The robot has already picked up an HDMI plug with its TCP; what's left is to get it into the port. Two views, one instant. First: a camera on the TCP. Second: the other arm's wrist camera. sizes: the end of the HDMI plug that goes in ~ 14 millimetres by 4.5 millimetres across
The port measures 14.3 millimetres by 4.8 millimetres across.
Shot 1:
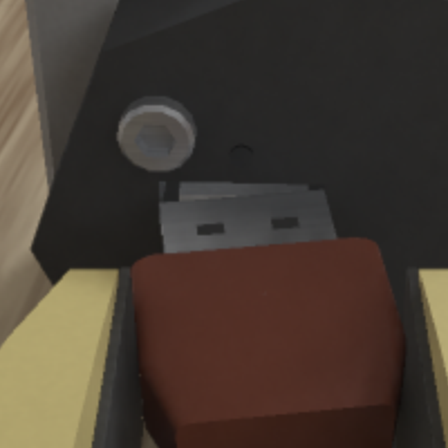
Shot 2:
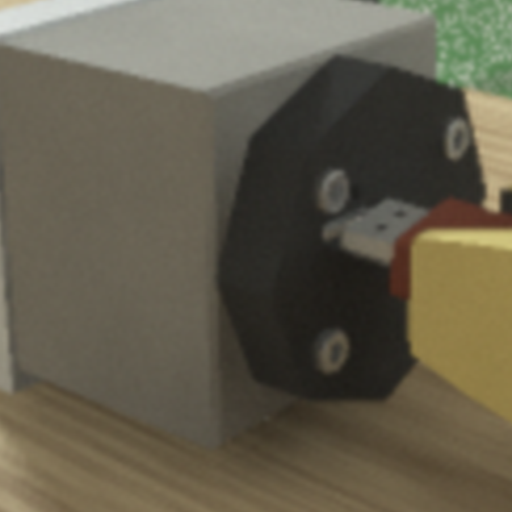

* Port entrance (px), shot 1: (242, 207)
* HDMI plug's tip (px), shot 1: (241, 214)
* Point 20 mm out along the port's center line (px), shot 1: (227, 354)
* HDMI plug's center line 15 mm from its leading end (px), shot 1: (265, 336)
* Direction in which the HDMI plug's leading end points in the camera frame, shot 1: [-0.14, -0.67, 0.73]
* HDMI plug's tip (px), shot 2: (362, 227)
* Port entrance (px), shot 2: (355, 225)
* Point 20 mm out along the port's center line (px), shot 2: (469, 258)
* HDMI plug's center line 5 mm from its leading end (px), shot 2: (393, 236)
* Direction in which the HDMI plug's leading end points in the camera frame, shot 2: [-0.88, -0.26, 0.40]
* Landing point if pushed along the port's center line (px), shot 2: (355, 225)
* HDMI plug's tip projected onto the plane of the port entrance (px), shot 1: (242, 206)

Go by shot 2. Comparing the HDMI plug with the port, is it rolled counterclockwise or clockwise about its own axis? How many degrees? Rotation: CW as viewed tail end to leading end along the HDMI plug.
0.0°

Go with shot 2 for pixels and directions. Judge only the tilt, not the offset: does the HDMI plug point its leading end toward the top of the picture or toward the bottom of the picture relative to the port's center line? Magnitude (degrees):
Up, 1.0°

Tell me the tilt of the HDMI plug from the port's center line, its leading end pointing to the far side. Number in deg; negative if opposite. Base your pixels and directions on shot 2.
-11.6

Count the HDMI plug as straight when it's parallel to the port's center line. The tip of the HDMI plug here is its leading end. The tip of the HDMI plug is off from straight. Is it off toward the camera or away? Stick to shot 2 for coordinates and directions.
toward

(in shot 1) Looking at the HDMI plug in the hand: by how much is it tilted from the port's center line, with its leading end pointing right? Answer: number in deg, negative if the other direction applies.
-10.5

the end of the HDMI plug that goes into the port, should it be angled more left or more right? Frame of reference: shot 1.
right
